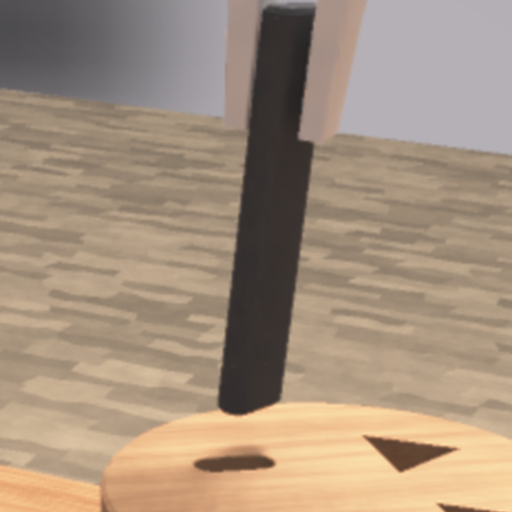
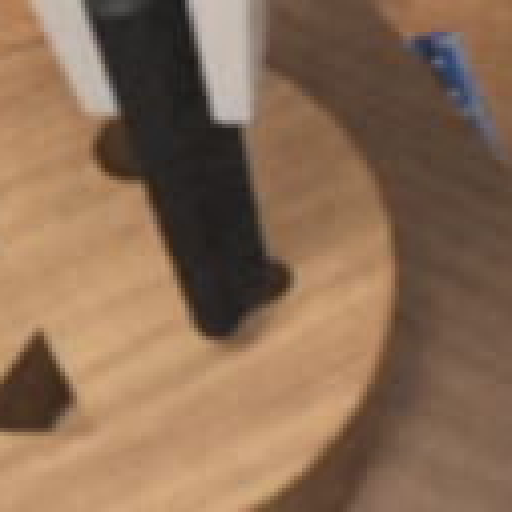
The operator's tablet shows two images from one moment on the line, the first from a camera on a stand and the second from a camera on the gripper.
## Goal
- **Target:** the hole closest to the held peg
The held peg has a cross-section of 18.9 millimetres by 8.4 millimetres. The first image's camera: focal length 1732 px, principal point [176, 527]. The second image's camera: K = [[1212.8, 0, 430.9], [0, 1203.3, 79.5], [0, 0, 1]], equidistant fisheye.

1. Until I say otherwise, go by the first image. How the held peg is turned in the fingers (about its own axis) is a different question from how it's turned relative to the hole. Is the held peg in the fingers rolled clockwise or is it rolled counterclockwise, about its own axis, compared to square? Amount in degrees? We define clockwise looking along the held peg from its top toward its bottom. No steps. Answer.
19° clockwise
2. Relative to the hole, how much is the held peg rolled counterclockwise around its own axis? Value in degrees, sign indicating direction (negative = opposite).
+35
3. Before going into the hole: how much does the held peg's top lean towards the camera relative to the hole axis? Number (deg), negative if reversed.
-1
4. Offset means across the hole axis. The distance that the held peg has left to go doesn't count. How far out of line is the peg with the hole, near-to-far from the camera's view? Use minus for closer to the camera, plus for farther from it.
+6.0 mm
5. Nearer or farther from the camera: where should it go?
nearer
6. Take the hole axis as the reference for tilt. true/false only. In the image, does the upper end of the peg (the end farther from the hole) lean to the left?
false
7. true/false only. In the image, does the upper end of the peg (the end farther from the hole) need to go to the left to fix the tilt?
true
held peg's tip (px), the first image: [248, 406]
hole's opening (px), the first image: [234, 462]
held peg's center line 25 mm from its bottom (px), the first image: [261, 301]
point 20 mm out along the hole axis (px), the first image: [240, 380]
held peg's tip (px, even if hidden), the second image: [231, 295]
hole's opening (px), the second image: [243, 292]
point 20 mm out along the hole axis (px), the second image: [236, 238]
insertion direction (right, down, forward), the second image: [-0.07, 0.60, 0.80]
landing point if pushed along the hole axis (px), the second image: [236, 323]
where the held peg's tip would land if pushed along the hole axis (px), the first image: [245, 453]
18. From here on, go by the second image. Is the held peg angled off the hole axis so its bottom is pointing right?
yes
